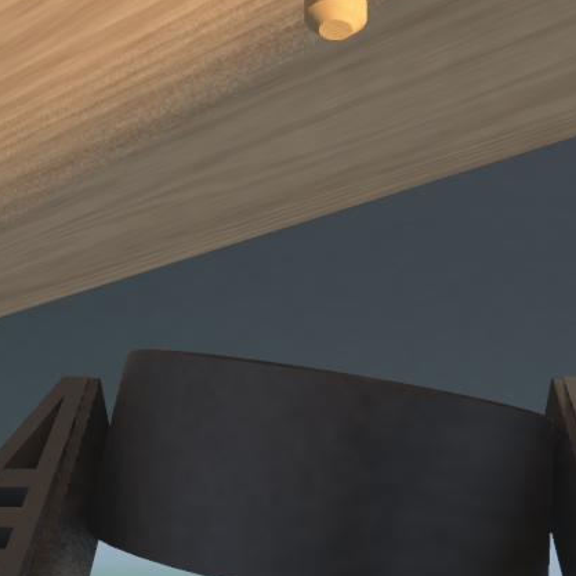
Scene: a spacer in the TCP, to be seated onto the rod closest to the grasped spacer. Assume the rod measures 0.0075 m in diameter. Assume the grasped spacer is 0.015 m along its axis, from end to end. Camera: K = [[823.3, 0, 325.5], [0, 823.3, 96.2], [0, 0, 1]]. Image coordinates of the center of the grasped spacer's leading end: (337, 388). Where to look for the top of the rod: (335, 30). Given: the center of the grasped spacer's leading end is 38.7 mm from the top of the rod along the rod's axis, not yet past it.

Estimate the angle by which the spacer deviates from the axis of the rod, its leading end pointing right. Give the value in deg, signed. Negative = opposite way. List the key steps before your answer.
Leading end at (337, 388)
10 mm back along its center line: (322, 496)
If it were straight, that would be at (338, 496)
The difference has a component of 16.0 px left
At about 10.37 px/mm, that's 16.0 / 10.37 = 1.5 mm
Its back end leans asin(1.5 / 10) = 9° that way, so its leading end points right
=> 9

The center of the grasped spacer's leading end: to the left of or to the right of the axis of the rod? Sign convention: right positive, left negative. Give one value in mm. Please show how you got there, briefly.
Leading end at (337, 388), rod at (335, 30)
Gap along the axis ≈ 38.7 mm
Pushed straight on, it lands at (335, 74)
Its miss has a component of 0.7 px left
Scale that way ≈ 8.16 px/mm
Offset = 0.7 / 8.16 = 0.1 mm
=> -0.1

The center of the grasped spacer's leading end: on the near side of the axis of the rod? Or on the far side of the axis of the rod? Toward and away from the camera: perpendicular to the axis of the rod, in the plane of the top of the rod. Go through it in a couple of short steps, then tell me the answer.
Leading end at (337, 388), rod at (335, 30)
Gap along the axis ≈ 38.7 mm
Pushed straight on, it lands at (335, 74)
Its miss has a component of 44.4 px to the far side
Scale that way ≈ 4.76 px/mm
Offset = 44.4 / 4.76 = 9.3 mm
=> Far side

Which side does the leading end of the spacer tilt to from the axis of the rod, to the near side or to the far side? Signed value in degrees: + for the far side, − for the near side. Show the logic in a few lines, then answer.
If it were straight, the spacer would be seen about 77° from end-on
It's seen about 87° from end-on
Its back end leans 87 - 77 = 10° to the far side, so its leading end points to the near side
=> -10

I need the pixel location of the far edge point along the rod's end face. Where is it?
(335, 40)

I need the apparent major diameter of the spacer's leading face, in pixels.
432 px

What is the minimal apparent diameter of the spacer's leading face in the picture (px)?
27 px

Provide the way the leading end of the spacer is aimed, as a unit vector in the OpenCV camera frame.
[0.15, -0.91, 0.38]

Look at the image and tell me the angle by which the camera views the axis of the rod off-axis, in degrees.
53 degrees

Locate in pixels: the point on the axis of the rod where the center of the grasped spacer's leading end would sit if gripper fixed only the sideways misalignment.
(338, 364)

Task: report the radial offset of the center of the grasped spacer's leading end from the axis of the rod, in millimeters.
9.3 mm
